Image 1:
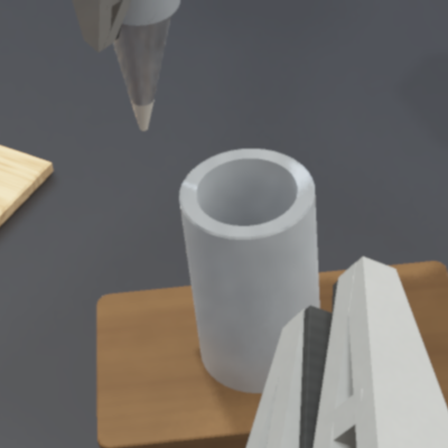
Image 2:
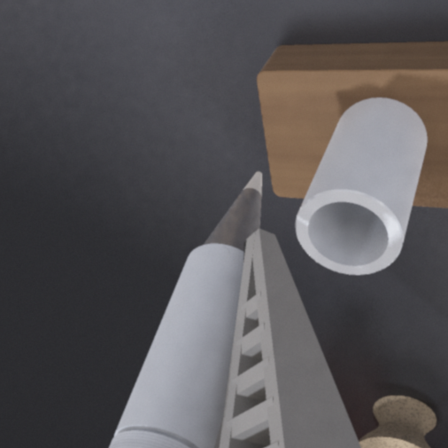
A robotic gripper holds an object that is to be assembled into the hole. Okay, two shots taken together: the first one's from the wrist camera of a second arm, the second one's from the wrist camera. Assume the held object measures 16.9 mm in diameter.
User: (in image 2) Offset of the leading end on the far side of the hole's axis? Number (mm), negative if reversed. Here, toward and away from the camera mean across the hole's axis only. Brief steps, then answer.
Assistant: Image 2: leading end at (258, 174), hole at (347, 235)
Image 1: leading end at (143, 128), hole at (247, 191)
Let g be the gap along the axis, d the offset away from image 2's camera, and s the offset to the right in image 2
s ≈ -27.0 mm
In image 2 it looks -7.6 mm out along the axis: 0.65 g + 0.76 d + 0.09 s = -7.6
In image 1 it looks 15.5 mm out along the axis: 0.75 g - 0.61 d - 0.26 s = 15.5
Solving: g = 3.4 mm, d = -9.7 mm
Final answer: -9.7

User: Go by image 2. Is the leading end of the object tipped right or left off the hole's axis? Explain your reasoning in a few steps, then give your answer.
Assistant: Leading end at (258, 174)
50 mm back along its center line: (204, 328)
If it were straight, that would be at (181, 314)
The difference has a component of 26.5 px right
At about 5.02 px/mm, that's 26.5 / 5.02 = 5.3 mm
Its tail end leans asin(5.3 / 50) = 6° that way, so its leading end points left
Final answer: Left

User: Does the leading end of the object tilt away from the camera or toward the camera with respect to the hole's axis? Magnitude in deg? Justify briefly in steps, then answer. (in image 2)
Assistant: If it were straight, the object would be seen about 39° from end-on
It's seen about 40° from end-on
Its tail end leans 40 - 39 = 1° away from the camera, so its leading end points toward the camera
Final answer: Toward, 1°
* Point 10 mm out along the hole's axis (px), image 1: (243, 154)
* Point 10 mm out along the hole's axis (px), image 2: (338, 259)
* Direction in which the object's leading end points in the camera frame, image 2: [0.25, -0.71, 0.66]
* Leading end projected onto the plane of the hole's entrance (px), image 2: (263, 166)
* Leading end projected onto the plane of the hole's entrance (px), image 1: (145, 140)

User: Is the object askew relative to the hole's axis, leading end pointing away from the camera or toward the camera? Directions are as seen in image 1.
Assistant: Away

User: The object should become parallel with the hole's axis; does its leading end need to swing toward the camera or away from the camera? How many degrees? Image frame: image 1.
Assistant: Toward, 4°
